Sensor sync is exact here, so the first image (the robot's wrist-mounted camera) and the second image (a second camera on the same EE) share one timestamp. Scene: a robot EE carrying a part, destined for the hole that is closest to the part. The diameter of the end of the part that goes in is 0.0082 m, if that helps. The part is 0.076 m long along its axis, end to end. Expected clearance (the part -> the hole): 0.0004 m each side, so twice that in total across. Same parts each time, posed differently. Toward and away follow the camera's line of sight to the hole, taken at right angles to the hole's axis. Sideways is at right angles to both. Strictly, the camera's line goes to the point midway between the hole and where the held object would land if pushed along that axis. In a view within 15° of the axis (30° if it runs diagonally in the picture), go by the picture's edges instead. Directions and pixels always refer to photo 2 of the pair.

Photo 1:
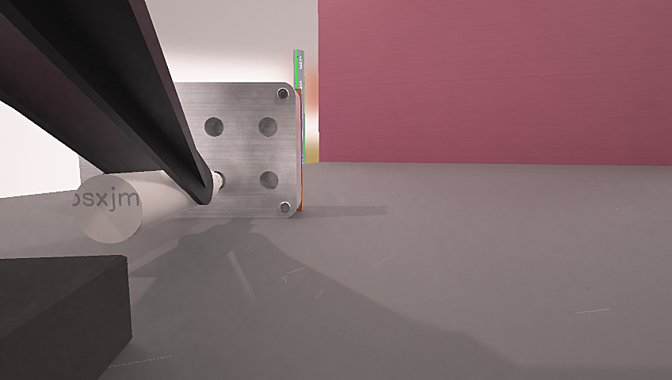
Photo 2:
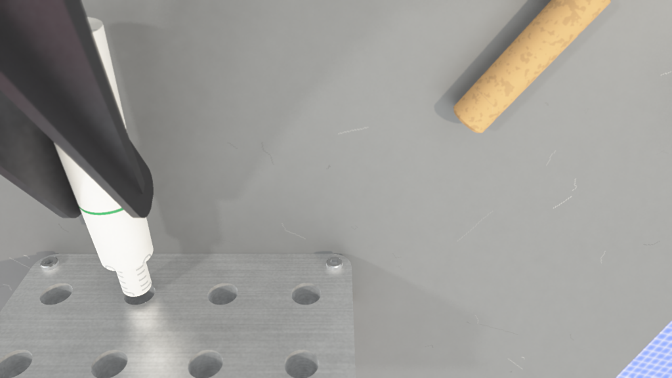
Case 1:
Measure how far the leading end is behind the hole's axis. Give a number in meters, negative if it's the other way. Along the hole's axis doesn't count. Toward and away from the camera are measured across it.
0.000

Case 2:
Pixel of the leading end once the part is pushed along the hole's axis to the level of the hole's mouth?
(139, 293)

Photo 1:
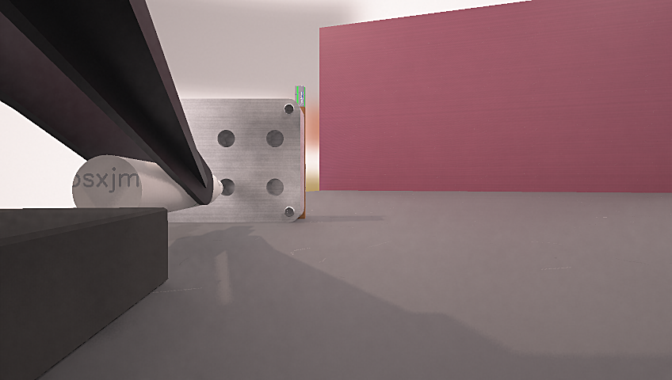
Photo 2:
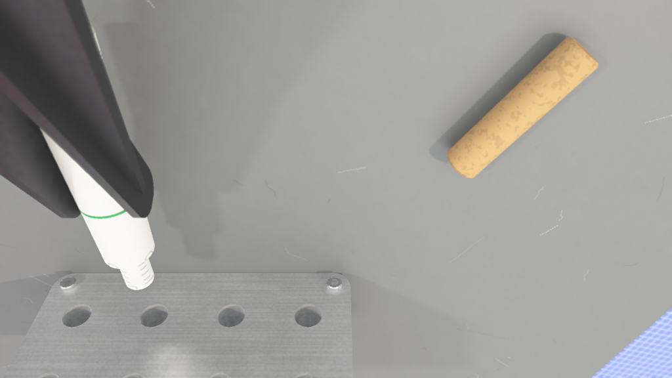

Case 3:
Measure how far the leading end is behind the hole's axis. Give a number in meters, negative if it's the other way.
0.000

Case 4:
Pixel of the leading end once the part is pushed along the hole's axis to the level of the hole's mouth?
(153, 315)

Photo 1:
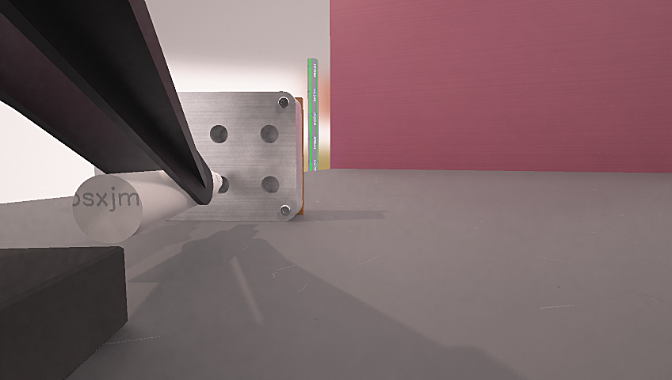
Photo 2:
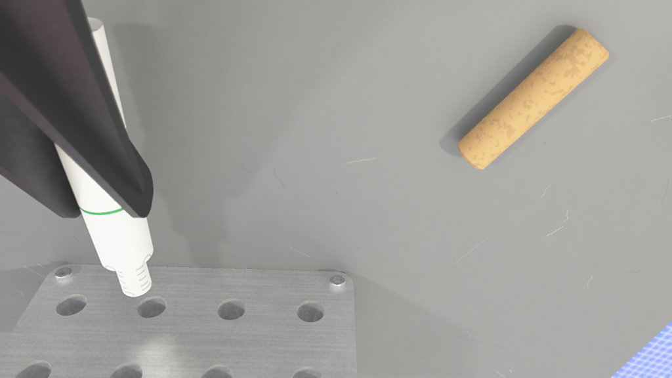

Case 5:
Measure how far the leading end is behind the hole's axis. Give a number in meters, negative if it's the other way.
-0.002

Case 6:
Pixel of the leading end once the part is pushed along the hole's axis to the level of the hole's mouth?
(144, 313)

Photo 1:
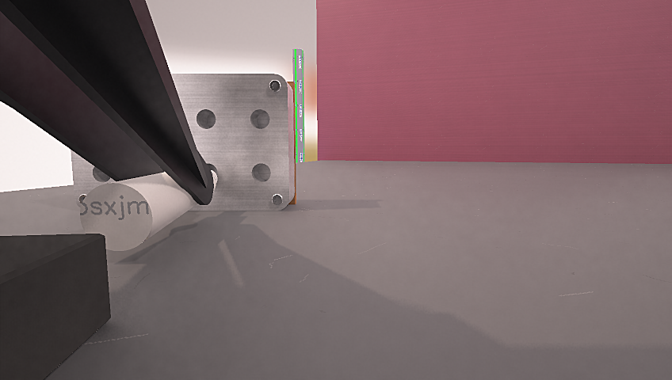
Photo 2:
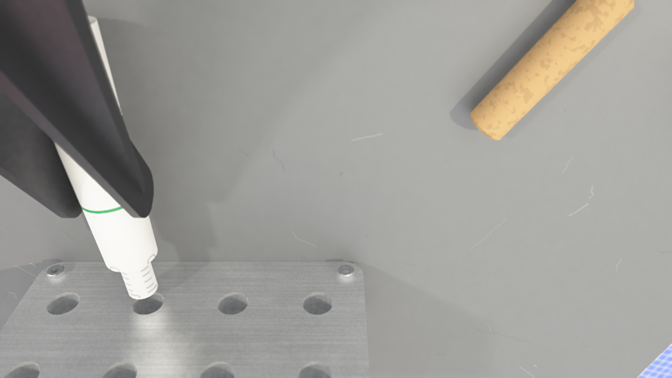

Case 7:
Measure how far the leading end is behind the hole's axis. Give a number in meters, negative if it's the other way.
0.003

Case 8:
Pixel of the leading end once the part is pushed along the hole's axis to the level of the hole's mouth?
(145, 297)

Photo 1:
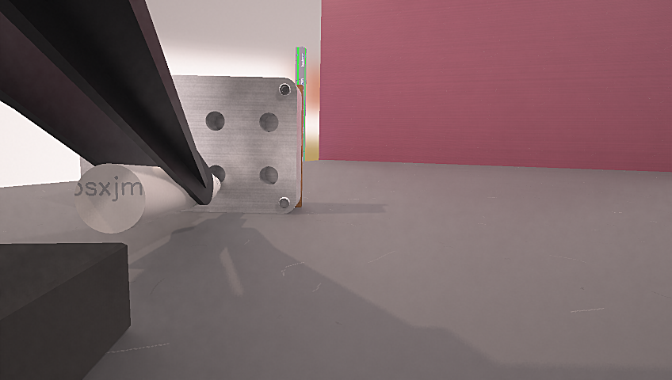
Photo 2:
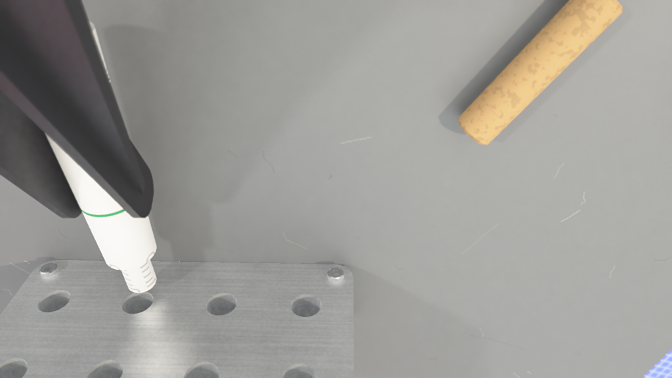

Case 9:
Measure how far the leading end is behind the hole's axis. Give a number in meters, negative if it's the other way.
0.004

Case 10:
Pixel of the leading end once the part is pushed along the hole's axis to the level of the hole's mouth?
(145, 291)
